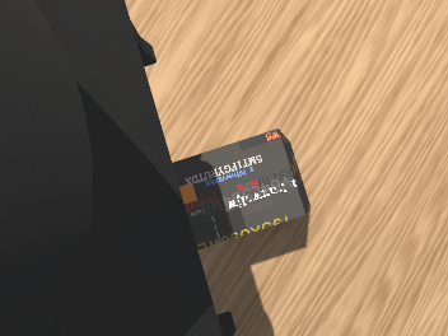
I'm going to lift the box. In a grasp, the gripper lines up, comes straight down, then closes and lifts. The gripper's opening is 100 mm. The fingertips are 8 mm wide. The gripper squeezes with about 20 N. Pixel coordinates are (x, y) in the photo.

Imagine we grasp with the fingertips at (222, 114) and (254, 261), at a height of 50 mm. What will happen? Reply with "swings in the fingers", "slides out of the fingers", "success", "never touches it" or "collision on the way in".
success
